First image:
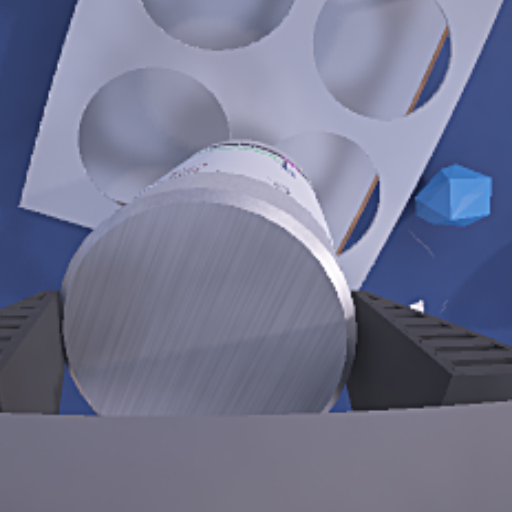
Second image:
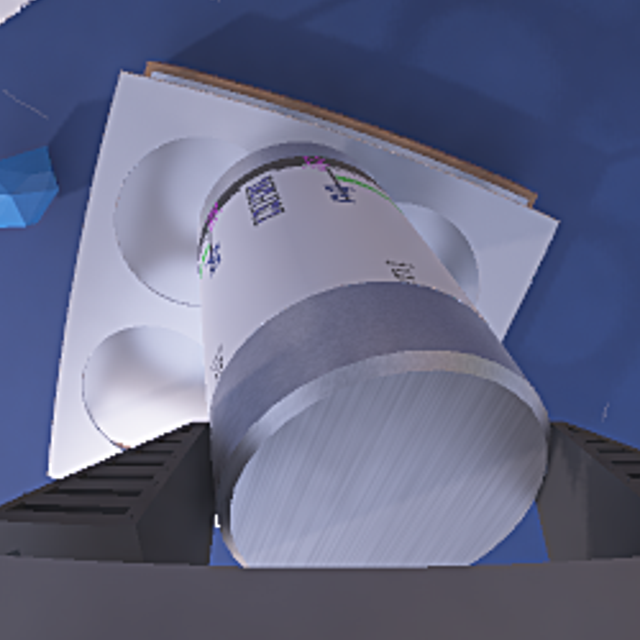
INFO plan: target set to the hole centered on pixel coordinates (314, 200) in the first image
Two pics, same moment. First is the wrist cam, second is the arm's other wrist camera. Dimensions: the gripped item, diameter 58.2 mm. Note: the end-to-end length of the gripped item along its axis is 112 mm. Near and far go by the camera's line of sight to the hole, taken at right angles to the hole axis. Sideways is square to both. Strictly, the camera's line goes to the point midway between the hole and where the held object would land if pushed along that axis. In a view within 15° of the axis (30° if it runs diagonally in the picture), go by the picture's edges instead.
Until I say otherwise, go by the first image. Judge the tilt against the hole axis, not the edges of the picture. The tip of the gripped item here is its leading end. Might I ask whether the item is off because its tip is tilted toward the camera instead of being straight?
No
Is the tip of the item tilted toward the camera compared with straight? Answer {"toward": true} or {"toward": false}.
{"toward": false}
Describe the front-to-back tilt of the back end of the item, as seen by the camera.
Leaning toward the camera
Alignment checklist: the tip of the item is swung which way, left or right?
right
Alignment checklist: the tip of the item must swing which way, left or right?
left
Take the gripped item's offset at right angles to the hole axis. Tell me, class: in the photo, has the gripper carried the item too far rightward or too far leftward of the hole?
It has carried it too far leftward.
